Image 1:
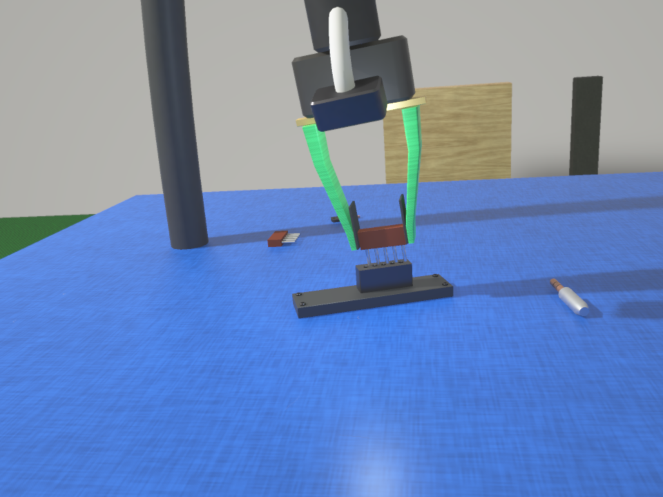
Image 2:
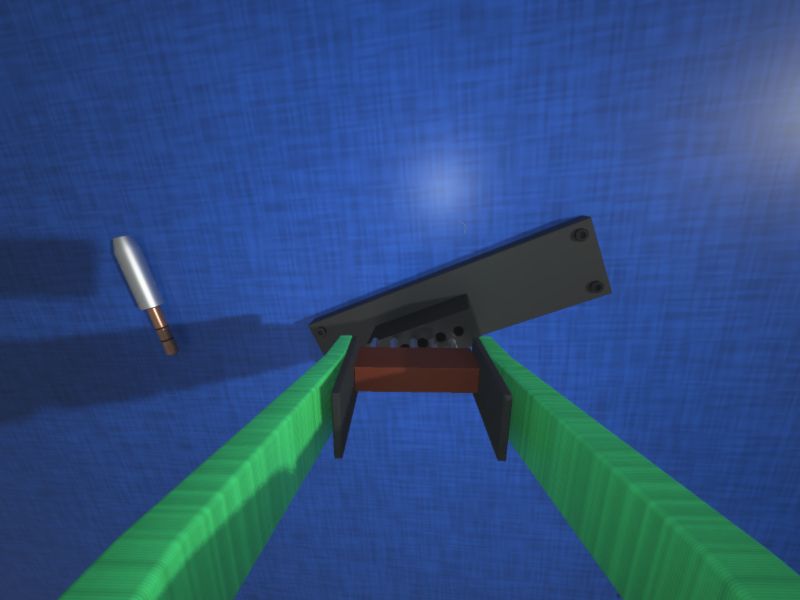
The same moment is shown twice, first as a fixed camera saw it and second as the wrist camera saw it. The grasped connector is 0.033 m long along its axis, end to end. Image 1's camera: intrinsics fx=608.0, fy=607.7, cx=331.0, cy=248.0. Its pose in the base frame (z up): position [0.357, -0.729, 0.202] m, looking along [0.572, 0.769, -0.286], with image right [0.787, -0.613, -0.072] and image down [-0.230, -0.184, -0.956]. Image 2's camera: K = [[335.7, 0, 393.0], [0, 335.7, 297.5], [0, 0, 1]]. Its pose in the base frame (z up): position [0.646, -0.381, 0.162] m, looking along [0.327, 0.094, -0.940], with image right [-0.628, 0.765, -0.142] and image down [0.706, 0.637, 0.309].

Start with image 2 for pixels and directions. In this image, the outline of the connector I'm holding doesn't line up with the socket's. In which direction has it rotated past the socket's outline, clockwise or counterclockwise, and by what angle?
Clockwise, 24°.
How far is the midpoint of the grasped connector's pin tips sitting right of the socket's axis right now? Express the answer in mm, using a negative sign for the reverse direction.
-4
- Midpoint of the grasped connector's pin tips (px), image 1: (387,262)
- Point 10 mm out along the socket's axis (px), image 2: (421,354)
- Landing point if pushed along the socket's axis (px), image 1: (387,265)
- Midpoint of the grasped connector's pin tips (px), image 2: (413,341)
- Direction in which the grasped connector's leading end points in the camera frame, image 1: [0.20, 0.93, 0.30]
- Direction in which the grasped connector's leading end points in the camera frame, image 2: [0.02, -0.27, 0.96]
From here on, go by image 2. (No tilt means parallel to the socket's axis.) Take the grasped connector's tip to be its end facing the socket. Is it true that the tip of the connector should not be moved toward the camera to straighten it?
No
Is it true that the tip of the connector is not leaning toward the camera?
Yes
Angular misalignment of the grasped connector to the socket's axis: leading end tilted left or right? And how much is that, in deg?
Left, 6°
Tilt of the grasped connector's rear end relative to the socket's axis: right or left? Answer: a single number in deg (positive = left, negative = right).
-6
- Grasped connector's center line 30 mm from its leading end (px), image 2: (416,376)
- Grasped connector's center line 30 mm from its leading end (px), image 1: (381,230)
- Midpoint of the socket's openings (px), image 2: (422,343)
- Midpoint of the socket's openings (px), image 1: (383,264)
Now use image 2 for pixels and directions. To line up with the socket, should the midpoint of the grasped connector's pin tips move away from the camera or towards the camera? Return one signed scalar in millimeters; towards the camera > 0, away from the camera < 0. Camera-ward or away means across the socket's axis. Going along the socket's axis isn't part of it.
-1
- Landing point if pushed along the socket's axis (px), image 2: (413,339)
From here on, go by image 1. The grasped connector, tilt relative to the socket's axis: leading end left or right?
Right
